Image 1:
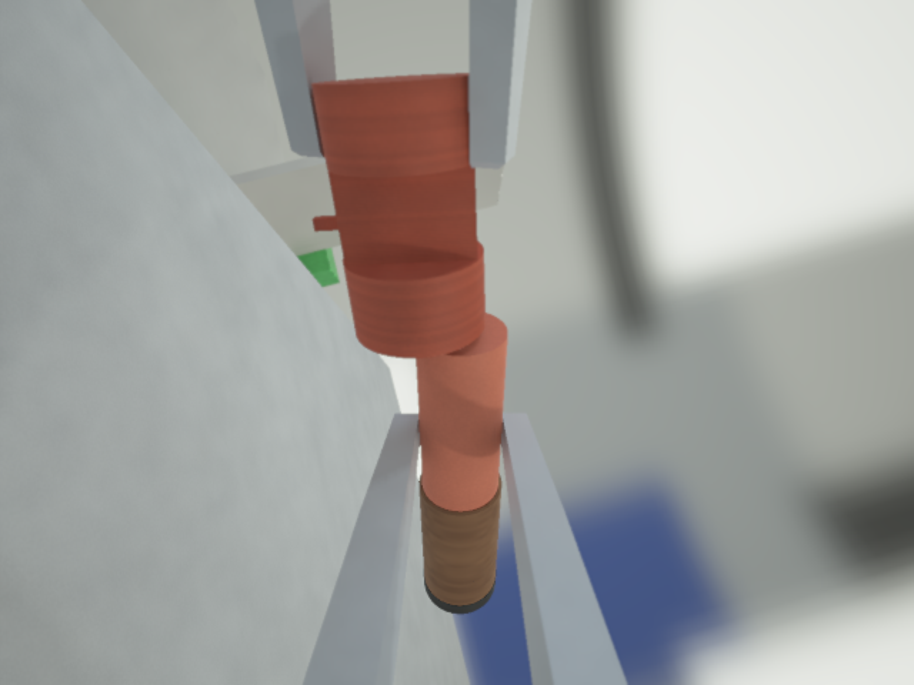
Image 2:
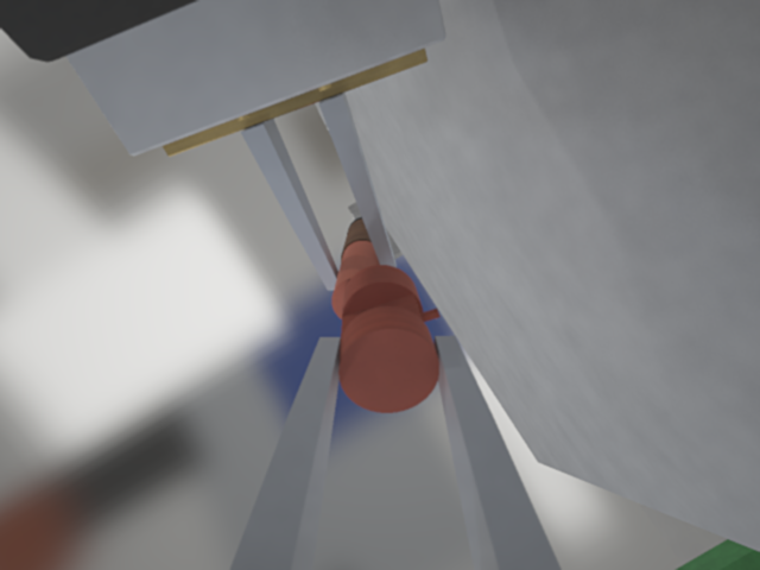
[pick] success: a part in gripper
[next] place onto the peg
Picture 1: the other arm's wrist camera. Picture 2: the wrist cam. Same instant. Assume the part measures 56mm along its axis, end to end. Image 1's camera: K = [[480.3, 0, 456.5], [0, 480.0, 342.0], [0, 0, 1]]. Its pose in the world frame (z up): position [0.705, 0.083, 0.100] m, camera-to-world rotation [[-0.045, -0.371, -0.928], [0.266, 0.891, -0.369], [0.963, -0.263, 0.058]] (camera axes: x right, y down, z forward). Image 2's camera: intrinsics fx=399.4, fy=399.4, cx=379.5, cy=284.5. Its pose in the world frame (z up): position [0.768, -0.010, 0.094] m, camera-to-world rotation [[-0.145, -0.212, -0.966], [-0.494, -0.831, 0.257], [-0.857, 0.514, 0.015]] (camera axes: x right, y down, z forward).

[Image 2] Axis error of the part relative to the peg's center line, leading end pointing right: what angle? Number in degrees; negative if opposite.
-3

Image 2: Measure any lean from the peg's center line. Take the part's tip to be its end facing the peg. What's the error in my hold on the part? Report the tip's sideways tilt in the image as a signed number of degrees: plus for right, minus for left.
-3°

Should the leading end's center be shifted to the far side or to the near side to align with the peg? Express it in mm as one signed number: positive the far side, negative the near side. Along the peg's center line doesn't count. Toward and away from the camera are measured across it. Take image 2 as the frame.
2.6
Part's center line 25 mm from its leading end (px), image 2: (383, 326)
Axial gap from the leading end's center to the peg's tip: 1.0 mm
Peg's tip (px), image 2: (358, 301)
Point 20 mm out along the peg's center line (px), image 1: (461, 256)
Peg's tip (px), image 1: (461, 330)

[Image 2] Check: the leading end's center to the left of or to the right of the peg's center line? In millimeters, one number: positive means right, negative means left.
10.1

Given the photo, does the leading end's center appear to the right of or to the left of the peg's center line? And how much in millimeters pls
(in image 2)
10.1 mm right
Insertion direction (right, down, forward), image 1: [0.00, 0.85, 0.52]
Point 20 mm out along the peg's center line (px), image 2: (355, 323)
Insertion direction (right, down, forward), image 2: [0.00, -0.40, 0.92]
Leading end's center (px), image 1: (420, 324)
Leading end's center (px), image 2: (380, 299)
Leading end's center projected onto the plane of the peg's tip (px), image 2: (380, 298)

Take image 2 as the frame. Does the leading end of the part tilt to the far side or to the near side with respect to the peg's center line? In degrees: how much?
0 degrees
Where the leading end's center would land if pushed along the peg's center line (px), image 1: (421, 327)
